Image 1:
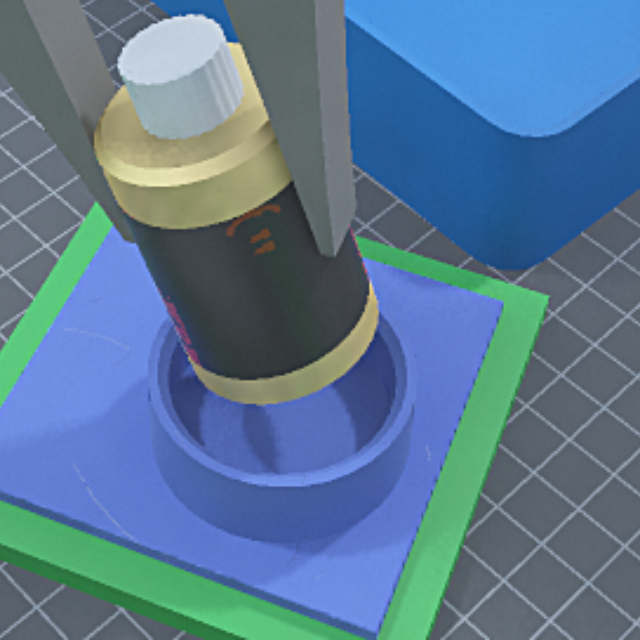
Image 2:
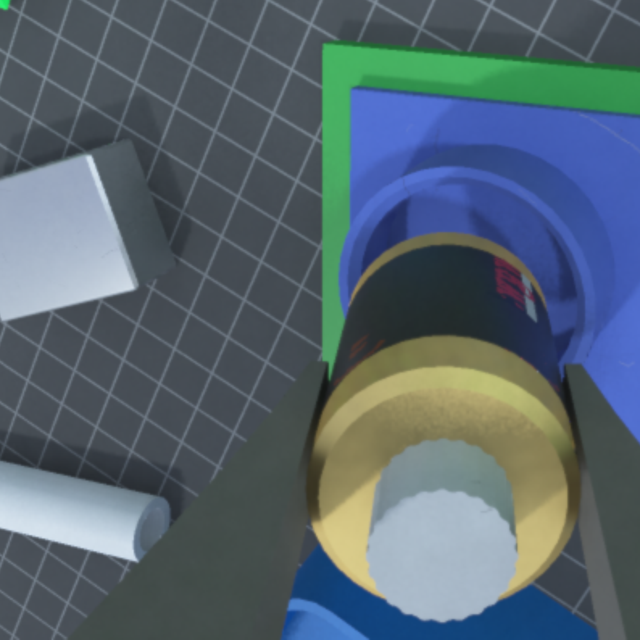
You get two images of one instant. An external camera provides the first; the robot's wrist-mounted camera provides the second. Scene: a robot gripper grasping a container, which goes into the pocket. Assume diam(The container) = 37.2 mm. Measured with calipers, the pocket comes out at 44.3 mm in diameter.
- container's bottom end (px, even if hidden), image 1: (286, 335)
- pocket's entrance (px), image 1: (282, 369)
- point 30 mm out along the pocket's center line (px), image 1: (285, 269)
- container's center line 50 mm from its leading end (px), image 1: (206, 138)
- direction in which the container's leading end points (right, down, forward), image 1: [0.29, 0.77, 0.57]
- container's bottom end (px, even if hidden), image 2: (447, 323)
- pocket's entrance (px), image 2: (462, 298)
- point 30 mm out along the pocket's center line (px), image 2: (405, 361)
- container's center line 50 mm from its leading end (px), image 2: (444, 468)
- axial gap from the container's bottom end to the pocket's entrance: 8.4 mm
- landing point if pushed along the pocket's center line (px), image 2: (462, 307)
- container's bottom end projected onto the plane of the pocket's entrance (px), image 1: (285, 362)

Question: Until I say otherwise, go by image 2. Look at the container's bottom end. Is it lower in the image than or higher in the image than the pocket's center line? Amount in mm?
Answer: lower, 1.8 mm

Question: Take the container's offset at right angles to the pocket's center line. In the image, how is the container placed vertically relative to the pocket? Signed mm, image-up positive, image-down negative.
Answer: -1.8 mm

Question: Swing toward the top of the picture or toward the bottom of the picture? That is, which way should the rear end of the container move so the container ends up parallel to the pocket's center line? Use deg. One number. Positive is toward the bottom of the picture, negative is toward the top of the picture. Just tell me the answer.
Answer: -1

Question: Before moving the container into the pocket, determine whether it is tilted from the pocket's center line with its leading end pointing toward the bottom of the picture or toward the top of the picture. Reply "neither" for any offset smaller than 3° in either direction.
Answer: neither

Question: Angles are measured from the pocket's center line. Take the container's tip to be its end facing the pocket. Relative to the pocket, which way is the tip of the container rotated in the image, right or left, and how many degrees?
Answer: Left, 19 degrees

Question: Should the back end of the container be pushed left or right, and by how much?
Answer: Left, 19°

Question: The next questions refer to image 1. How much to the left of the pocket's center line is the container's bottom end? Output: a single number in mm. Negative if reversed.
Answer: -0.6
